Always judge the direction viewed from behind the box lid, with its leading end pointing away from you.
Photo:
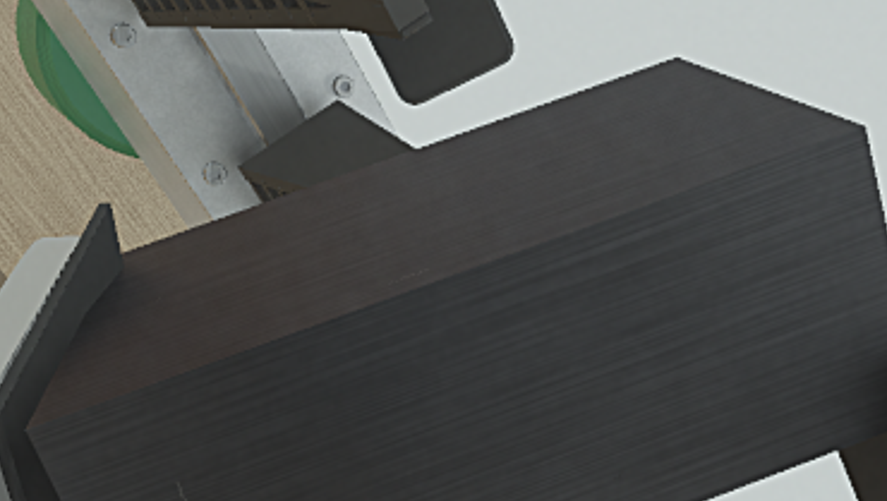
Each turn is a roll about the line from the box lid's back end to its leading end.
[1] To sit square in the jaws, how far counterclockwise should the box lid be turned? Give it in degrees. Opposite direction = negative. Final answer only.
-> -17

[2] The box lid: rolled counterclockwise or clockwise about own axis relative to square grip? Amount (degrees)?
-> counterclockwise, 17°

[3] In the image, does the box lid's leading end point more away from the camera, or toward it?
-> away
